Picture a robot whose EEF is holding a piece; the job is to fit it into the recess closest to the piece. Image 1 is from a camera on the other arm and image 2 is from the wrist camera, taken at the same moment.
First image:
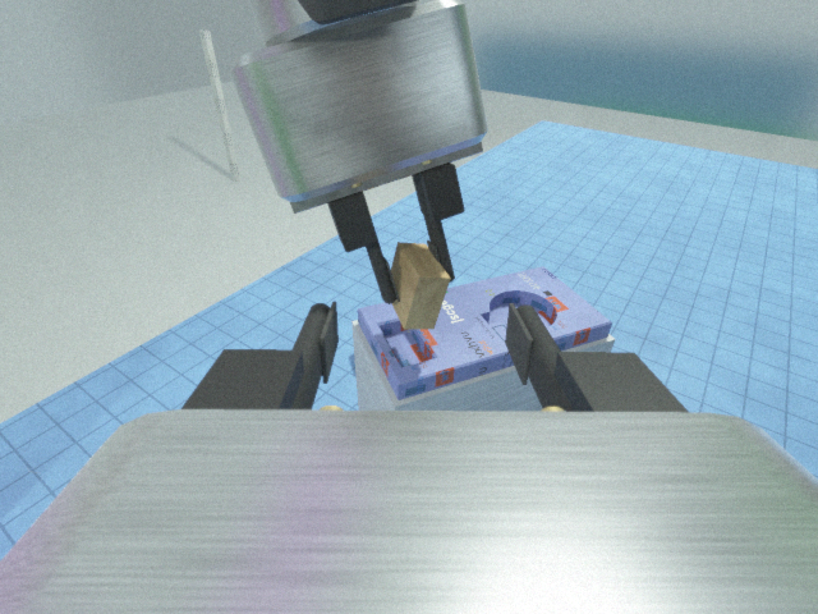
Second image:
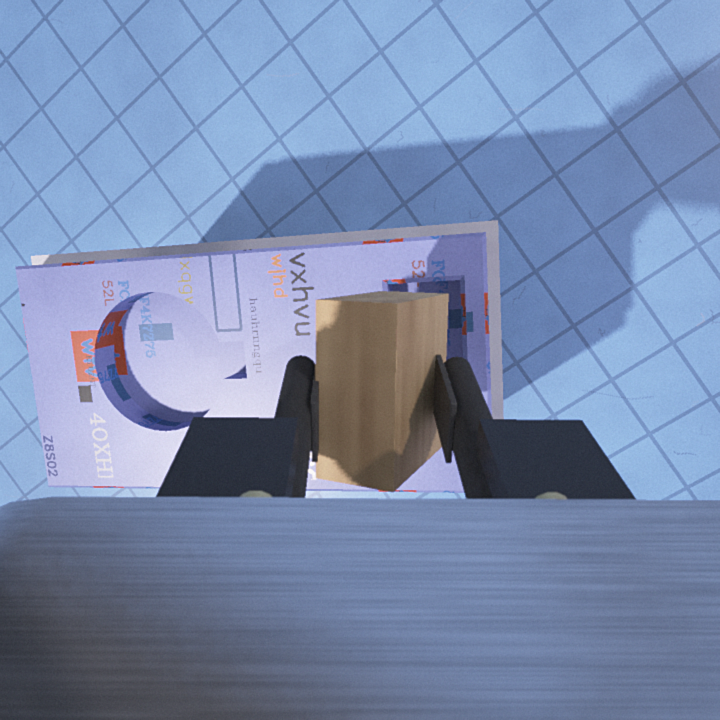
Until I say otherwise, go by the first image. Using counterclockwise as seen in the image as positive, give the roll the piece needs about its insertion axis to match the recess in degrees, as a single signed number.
4.5
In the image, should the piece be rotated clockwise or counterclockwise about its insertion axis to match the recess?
counterclockwise
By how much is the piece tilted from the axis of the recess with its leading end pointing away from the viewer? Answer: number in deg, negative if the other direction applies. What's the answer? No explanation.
-4.3
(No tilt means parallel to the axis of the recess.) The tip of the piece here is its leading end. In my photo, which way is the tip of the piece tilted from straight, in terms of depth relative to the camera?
Toward the camera
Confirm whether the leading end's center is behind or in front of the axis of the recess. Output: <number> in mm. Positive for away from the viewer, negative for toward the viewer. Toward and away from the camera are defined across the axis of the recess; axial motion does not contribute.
0.6
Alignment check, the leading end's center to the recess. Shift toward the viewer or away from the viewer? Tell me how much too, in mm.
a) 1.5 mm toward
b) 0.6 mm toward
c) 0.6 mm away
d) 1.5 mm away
b
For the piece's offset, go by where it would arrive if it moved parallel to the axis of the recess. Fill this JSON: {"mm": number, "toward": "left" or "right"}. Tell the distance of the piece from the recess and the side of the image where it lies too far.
{"mm": 1.4, "toward": "right"}
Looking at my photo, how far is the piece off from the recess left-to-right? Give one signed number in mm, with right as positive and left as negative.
+1.4 mm
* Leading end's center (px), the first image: [408, 309]
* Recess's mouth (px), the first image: [405, 339]
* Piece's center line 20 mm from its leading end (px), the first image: [417, 279]
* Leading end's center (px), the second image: [411, 368]
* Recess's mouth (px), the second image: [426, 353]
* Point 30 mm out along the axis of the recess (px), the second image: [413, 374]
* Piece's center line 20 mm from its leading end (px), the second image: [378, 384]
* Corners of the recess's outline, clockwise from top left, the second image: [386, 284], [459, 280], [465, 422], [394, 423]
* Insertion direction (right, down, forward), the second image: [0.20, -0.17, 0.97]
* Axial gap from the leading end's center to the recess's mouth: 21.5 mm
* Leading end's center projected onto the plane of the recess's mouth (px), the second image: [420, 354]
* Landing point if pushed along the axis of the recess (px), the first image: [408, 339]
